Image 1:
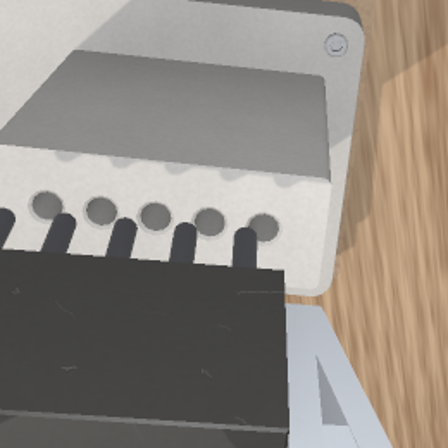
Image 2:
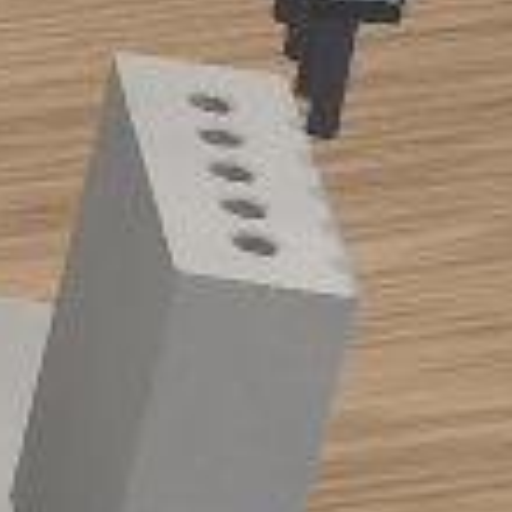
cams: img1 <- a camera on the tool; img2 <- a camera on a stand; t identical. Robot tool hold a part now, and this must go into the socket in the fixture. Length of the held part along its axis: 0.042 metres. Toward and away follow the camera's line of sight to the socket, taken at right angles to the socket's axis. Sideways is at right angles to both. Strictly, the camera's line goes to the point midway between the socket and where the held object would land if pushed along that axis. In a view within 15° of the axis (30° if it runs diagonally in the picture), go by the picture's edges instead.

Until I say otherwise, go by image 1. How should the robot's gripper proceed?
Swing the part's back end 4° left and 3° toward the camera, pivoting on its leading end. Shift the part 0.34 cm right and 0.34 cm away from the camera. Then push it straight in.
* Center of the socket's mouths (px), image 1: (155, 218)
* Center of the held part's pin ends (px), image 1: (125, 227)
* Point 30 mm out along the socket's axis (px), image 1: (116, 327)
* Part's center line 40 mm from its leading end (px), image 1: (68, 439)
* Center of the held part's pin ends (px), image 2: (298, 55)
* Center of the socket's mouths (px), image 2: (232, 169)
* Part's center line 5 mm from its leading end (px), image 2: (306, 10)
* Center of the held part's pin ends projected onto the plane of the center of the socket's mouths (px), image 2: (270, 165)
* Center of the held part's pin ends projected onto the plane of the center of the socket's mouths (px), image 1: (141, 190)

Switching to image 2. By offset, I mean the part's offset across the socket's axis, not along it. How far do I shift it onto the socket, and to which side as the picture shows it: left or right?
3.5 mm to the left

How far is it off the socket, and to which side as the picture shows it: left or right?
3.5 mm to the right

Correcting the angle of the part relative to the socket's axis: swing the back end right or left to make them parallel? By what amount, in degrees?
Right, 3°
